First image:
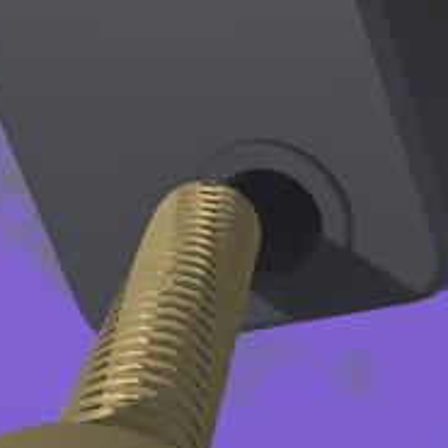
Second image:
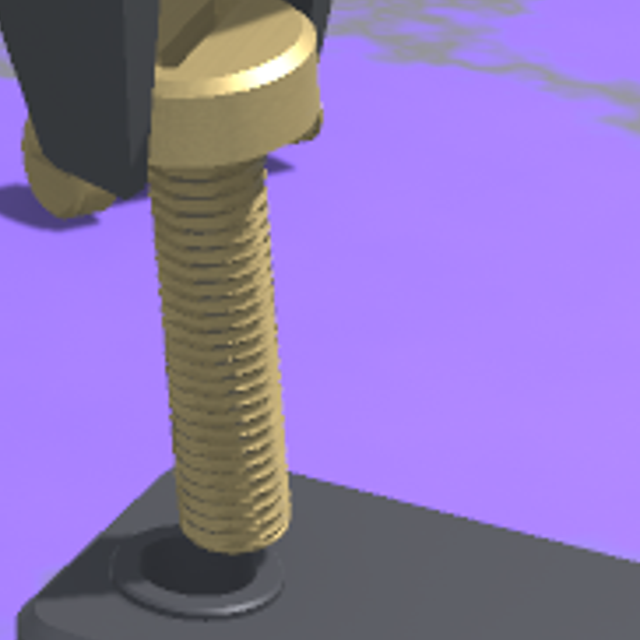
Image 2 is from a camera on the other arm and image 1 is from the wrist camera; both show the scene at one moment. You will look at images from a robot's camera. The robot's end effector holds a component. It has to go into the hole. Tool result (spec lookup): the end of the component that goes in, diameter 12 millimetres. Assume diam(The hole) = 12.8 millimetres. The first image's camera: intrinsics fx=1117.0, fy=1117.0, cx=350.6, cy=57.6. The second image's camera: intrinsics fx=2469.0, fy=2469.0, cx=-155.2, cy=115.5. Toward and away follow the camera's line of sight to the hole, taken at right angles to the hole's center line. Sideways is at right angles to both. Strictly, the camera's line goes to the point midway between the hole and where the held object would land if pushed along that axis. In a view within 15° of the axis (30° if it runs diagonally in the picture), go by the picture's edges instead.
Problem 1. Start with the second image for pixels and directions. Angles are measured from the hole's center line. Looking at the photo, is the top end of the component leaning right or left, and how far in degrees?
Left, 6°
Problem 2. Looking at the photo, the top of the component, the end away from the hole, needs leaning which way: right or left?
right
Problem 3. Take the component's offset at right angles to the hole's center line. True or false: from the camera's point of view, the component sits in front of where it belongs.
False
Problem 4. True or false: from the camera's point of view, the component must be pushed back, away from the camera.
False
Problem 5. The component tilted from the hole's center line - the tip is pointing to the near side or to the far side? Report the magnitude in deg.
9° to the far side
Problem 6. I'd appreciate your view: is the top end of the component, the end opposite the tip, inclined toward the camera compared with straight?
Yes
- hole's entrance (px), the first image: (266, 222)
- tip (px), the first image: (208, 229)
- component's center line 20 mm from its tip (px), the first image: (172, 327)
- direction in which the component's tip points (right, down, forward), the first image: [0.04, -0.30, 0.95]
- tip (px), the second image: (235, 521)
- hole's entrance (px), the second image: (196, 565)
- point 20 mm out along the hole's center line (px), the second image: (204, 394)
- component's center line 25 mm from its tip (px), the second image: (219, 324)
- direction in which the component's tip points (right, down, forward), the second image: [0.14, 0.88, 0.45]
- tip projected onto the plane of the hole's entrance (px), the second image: (233, 548)
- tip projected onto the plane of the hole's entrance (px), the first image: (217, 215)
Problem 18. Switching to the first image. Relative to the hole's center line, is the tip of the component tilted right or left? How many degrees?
8° left
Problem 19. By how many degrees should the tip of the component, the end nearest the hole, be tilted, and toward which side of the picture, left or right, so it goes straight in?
8° to the right
